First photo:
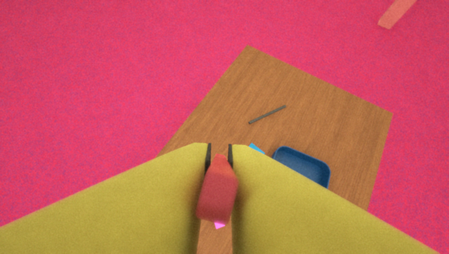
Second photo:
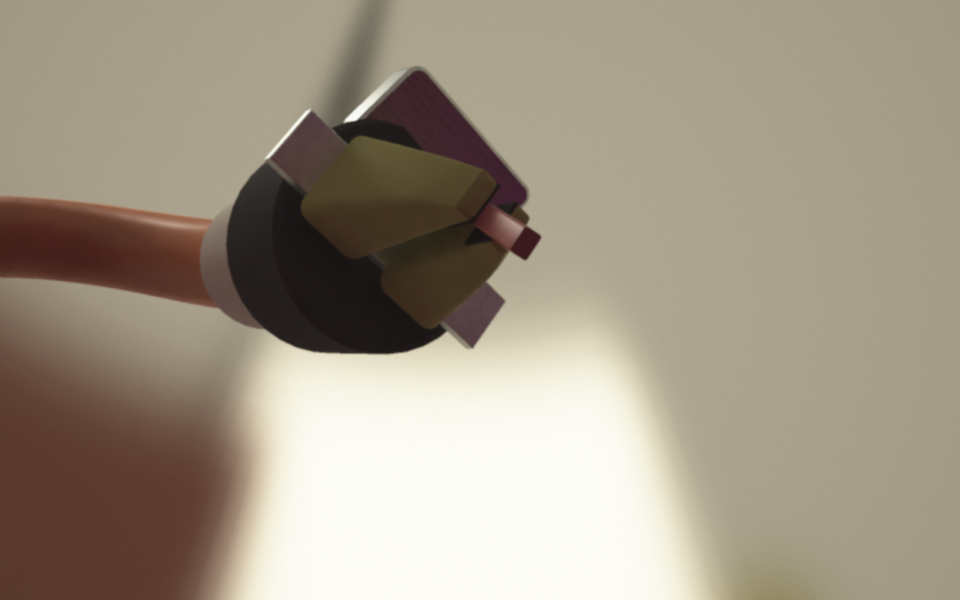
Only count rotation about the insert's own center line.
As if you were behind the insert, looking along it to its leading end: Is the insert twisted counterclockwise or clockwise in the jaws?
clockwise

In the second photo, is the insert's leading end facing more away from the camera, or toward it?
toward
